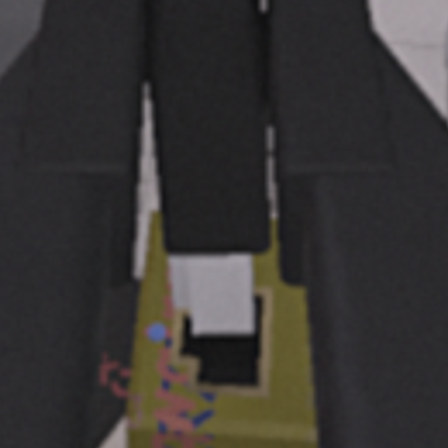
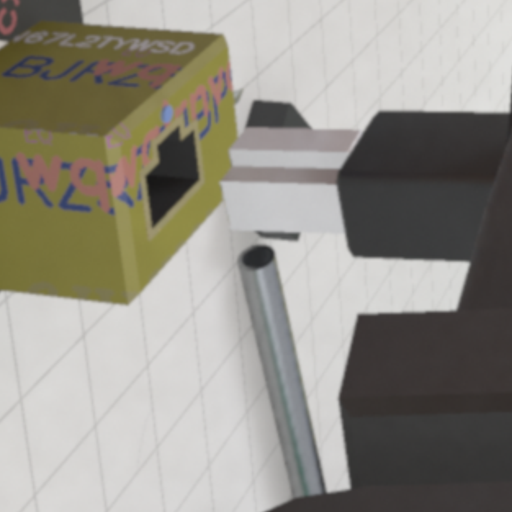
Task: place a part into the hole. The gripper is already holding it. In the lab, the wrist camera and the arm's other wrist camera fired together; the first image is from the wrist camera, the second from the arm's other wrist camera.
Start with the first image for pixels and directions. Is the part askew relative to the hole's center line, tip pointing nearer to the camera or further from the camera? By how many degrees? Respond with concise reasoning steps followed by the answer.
Tip at (223, 289)
30 mm back along its center line: (211, 99)
If it were straight, that would be at (227, 105)
The difference has a component of 5.3 px further from the camera
At about 7.49 px/mm, that's 5.3 / 7.49 = 0.7 mm
Its back end leans asin(0.7 / 30) = 1° that way, so its tip points nearer to the camera
=> 1° nearer

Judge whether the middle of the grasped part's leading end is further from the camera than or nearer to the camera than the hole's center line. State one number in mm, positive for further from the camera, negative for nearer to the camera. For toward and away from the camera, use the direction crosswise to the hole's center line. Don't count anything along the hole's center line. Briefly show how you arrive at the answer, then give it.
The first image: tip at (223, 289), hole at (230, 338)
The second image: tip at (244, 178), hole at (173, 177)
Let g be the gap along the axis, d the offset away from the first image's camera, and s the offset to the right in the first image
s ≈ -1.0 mm
In the first image it looks 5.1 mm out along the axis: 0.56 g + 0.83 d = 5.1
In the second image it looks 8.1 mm out along the axis: 0.89 g + 0.38 d + 0.25 s = 8.1
Solving: g = 9.5 mm, d = -0.3 mm
=> -0.3

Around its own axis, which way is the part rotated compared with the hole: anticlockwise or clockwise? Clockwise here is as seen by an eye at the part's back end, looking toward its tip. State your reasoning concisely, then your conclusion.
Across its tip, its midline runs from (184, 290) to (262, 288)
Matched to the hole, that would run from (184, 288) to (262, 290)
So it's rolled about 4° anticlockwise
=> Anticlockwise

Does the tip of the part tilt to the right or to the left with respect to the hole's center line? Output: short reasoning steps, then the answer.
Tip at (223, 289)
30 mm back along its center line: (211, 99)
If it were straight, that would be at (227, 105)
The difference has a component of 16.9 px to the left
At about 9.82 px/mm, that's 16.9 / 9.82 = 1.7 mm
Its back end leans asin(1.7 / 30) = 3° that way, so its tip points to the right
=> Right
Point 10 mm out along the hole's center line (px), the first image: (232, 284)
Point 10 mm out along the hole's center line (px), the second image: (249, 185)
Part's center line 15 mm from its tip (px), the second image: (363, 181)
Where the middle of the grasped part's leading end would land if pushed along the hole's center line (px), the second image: (171, 171)
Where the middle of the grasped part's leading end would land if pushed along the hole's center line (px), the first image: (221, 340)
